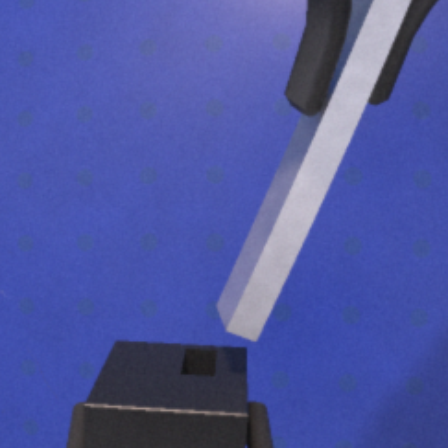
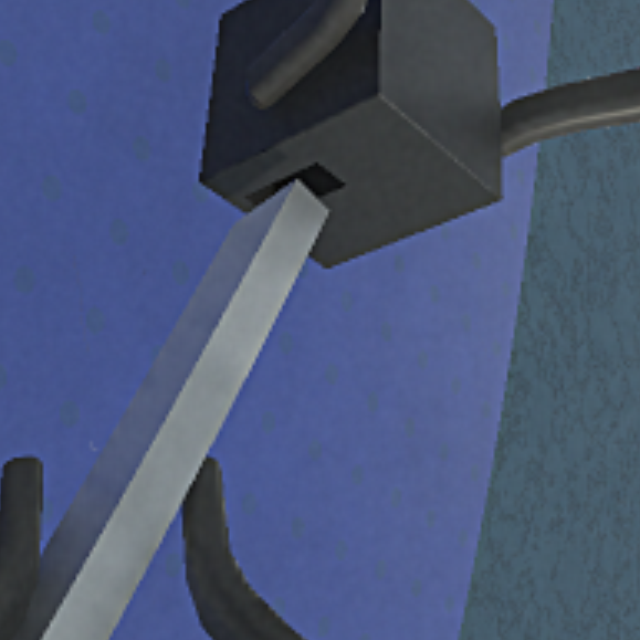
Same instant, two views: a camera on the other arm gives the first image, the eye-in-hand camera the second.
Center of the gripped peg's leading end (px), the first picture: (235, 323)
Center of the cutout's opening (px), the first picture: (199, 361)
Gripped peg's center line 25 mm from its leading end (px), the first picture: (282, 221)
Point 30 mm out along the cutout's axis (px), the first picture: (204, 236)
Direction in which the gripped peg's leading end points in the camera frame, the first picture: [-0.36, 0.85, 0.38]
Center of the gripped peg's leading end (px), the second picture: (280, 217)
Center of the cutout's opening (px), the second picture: (294, 191)
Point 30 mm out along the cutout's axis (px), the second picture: (280, 348)
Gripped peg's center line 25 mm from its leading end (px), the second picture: (223, 323)
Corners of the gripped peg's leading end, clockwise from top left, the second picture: (233, 224), (296, 178), (329, 210), (265, 253)
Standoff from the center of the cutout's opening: 11.8 mm
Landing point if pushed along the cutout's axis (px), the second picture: (286, 157)
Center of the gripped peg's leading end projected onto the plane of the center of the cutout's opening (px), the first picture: (232, 371)

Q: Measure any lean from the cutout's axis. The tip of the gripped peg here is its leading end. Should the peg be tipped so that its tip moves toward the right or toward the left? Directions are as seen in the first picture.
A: Its tip should move toward the right.

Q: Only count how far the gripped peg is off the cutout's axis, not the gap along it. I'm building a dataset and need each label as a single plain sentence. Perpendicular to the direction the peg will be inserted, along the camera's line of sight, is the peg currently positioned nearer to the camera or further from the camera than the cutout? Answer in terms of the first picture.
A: It is positioned nearer to the camera.

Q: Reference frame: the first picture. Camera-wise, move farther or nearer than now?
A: Farther

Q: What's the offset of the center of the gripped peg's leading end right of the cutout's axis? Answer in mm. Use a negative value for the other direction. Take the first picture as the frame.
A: 7.8

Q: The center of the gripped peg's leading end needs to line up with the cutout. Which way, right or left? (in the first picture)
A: Left

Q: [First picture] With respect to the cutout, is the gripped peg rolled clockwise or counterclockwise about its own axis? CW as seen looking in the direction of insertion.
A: Counterclockwise
